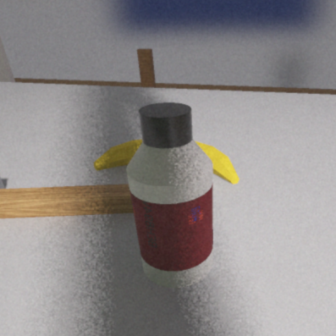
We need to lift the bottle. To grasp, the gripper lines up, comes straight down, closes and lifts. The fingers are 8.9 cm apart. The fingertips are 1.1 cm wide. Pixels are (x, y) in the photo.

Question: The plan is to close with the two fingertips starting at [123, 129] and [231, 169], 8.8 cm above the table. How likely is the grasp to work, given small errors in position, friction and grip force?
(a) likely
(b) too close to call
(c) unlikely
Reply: a
